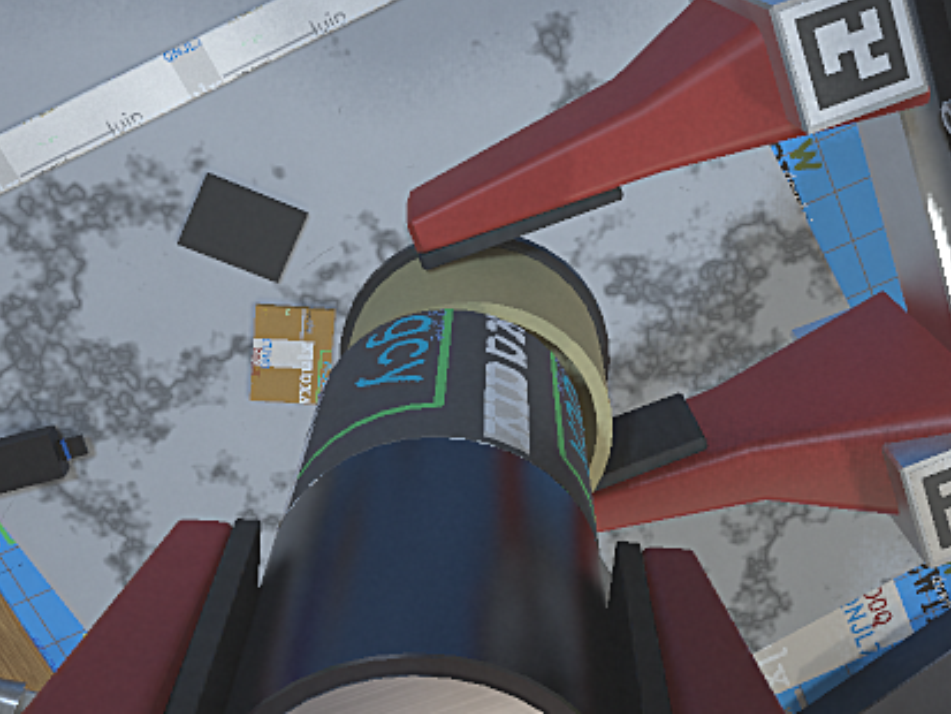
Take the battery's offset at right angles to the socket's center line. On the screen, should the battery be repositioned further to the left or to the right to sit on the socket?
It should be repositioned further to the right.
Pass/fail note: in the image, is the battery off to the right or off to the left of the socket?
Off to the left
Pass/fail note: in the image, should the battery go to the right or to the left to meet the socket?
To the right
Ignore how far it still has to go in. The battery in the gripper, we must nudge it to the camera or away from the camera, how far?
Away from the camera, 5.4 mm.
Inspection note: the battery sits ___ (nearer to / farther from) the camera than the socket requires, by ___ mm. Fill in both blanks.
Nearer to, 5.4 mm
